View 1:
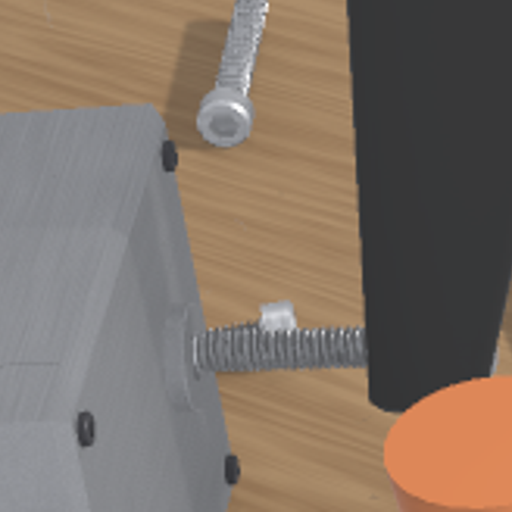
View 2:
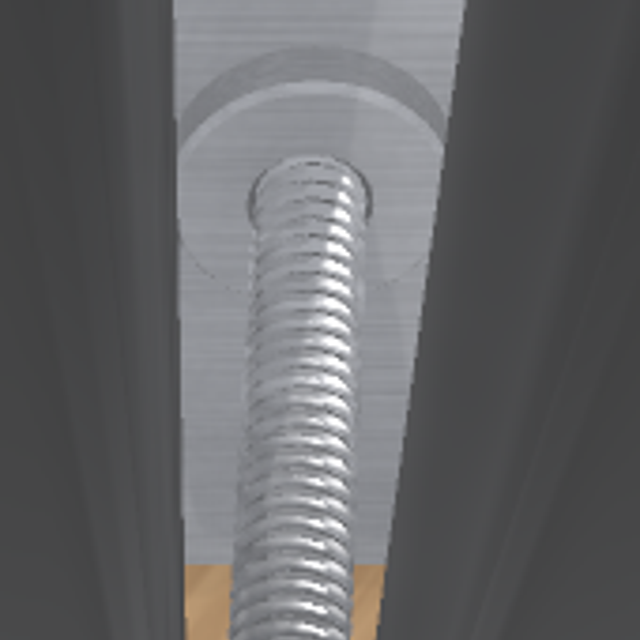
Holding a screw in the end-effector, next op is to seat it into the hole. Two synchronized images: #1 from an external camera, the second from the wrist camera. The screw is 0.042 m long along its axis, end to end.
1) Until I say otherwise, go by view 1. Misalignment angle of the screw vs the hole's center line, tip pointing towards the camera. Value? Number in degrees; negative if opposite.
-2
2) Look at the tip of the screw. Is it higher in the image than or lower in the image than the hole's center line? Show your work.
Tip at (197, 351), hole at (196, 357)
Gap along the axis ≈ 0.3 mm
Pushed straight in, it lands at (195, 351)
Its miss has a component of 5.4 px up in the image
Scale that way ≈ 7.28 px/mm
Offset = 5.4 / 7.28 = 0.7 mm
Answer: higher
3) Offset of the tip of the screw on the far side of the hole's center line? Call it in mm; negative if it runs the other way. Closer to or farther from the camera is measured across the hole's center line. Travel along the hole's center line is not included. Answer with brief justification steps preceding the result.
View 1: tip at (197, 351), hole at (196, 357)
View 2: tip at (310, 195), hole at (310, 205)
Let g be the gap along the axis, d the offset away from view 1's camera, and s the offset downward in view 1
s ≈ -0.7 mm
In view 1 it looks 0.1 mm out along the axis: 0.97 g + 0.22 d = 0.1
In view 2 it looks 0.0 mm across the axis (right is positive): 0.8 d - 0.6 s = 0.0
Solving: g = 0.2 mm, d = -0.5 mm
Answer: -0.5
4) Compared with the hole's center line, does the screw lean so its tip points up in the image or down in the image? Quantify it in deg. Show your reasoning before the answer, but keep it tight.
Tip at (197, 351)
20 mm back along its center line: (337, 347)
If it were straight, that would be at (337, 344)
The difference has a component of 3.5 px down in the image
At about 7.34 px/mm, that's 3.5 / 7.34 = 0.5 mm
Its tail end leans asin(0.5 / 20) = 1° that way, so its tip points up in the image
Answer: up, 1°
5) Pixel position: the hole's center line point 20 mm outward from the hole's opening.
(337, 349)
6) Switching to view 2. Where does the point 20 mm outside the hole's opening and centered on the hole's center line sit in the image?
(311, 505)
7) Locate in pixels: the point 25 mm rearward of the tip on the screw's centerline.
(292, 580)
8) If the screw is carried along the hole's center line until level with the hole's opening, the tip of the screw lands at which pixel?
(310, 191)
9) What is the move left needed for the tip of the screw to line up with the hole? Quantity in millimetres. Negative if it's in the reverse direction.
0.0
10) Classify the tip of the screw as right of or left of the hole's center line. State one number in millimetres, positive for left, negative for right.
0.0
